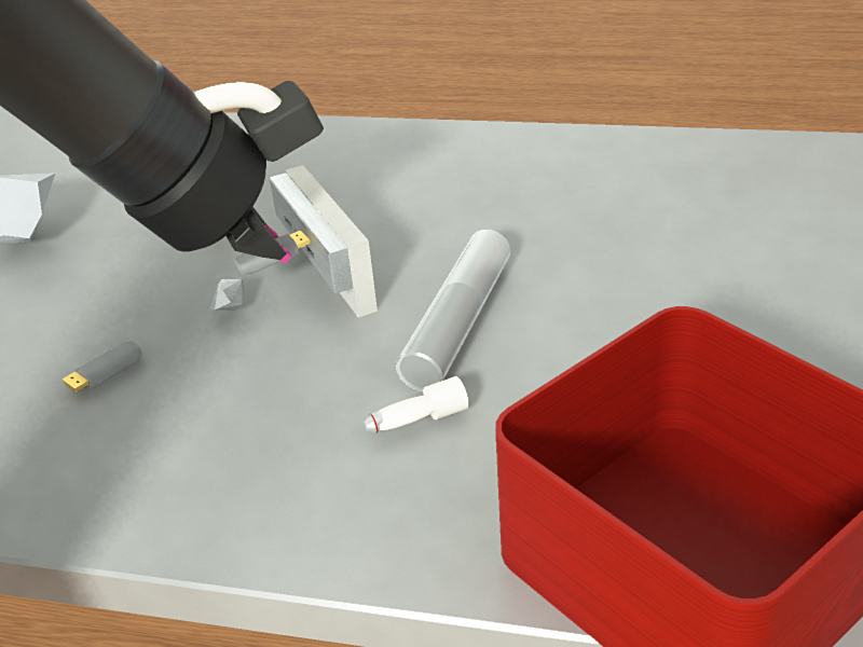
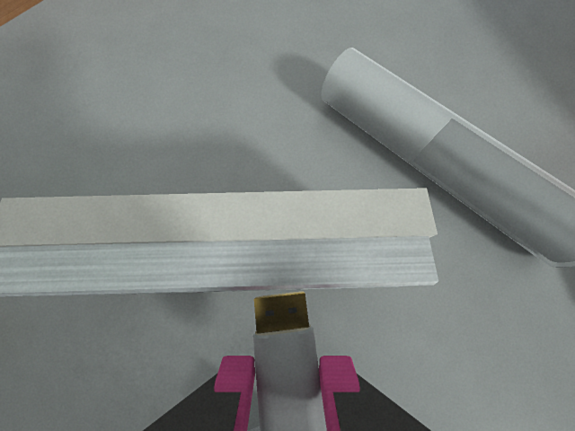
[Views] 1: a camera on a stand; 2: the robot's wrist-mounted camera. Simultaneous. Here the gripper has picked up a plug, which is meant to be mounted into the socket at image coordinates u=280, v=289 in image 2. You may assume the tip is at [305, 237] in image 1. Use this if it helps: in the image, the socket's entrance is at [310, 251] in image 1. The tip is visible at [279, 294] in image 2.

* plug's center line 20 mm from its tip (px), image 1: [277, 250]
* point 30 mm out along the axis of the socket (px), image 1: [265, 265]
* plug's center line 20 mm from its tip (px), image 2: [287, 374]
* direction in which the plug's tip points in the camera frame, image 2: [-0.11, -0.97, 0.23]
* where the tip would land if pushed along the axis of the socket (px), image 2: [279, 289]
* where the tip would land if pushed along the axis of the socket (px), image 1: [307, 237]
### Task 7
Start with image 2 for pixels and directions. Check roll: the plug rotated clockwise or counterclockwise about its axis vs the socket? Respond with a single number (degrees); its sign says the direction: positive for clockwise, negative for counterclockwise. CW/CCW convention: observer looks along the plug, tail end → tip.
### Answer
0
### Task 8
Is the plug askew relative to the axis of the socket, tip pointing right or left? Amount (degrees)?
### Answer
5° left
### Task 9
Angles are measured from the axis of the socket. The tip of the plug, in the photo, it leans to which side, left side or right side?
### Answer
left
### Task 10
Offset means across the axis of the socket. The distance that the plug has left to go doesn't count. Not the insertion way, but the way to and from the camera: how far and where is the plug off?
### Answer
11.0 mm too close to the camera
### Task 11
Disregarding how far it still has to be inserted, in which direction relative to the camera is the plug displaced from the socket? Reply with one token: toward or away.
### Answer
toward
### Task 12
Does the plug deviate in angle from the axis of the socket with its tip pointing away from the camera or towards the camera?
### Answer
towards
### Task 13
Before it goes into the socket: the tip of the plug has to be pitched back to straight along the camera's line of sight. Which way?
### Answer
Away from the lens
